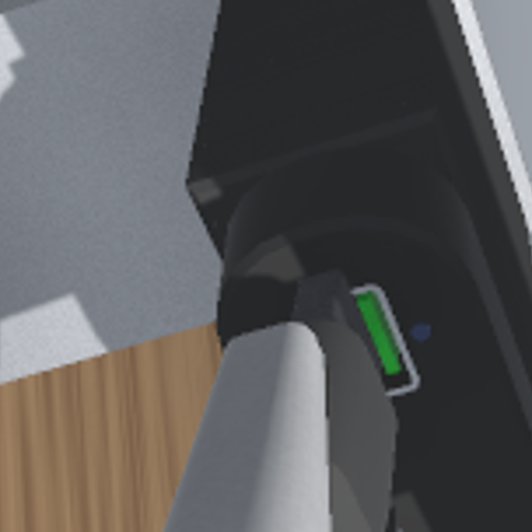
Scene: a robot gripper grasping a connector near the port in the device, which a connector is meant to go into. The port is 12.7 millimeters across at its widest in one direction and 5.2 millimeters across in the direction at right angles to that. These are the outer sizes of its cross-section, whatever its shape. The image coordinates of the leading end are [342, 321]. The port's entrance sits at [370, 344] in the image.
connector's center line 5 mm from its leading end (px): [337, 348]
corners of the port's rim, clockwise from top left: [326, 303], [374, 289], [414, 384], [367, 396]
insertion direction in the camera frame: [0.01, -0.56, 0.83]
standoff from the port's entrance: 0.7 mm
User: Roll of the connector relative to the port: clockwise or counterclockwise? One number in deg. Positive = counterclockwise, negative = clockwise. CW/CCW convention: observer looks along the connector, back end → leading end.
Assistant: 2
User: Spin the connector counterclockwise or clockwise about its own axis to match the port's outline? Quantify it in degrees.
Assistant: clockwise, 2°
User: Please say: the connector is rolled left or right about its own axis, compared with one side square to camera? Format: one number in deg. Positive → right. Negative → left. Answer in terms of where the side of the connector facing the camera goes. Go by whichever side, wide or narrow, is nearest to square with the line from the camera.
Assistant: -29
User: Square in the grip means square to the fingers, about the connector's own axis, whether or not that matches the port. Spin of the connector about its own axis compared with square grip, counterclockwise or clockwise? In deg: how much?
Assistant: counterclockwise, 2°
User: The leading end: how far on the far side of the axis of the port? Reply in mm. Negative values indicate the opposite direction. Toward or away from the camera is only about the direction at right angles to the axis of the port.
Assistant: -3.3
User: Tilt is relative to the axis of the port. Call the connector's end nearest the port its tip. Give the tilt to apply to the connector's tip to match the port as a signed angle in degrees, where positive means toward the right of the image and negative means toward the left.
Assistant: -4°
